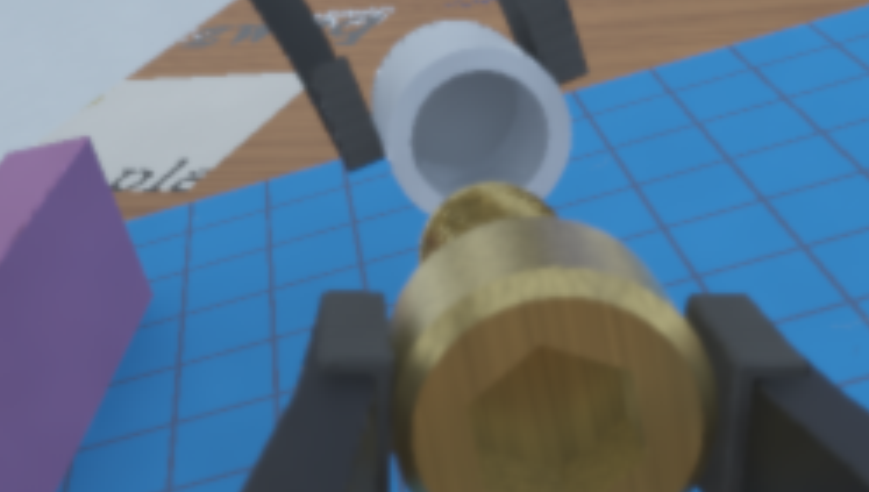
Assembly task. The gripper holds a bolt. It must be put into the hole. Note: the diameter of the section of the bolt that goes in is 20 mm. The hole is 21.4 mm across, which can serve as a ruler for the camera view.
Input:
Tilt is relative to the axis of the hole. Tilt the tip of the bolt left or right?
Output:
Left
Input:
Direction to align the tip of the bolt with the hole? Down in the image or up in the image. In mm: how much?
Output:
7.9 mm up
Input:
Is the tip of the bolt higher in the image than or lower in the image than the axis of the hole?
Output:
Lower
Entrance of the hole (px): [480, 138]
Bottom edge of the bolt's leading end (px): [489, 315]
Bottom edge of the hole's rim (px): [477, 205]
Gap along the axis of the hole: 30.2 mm
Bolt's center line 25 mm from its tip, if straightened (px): [532, 321]
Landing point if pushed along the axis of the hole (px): [455, 188]
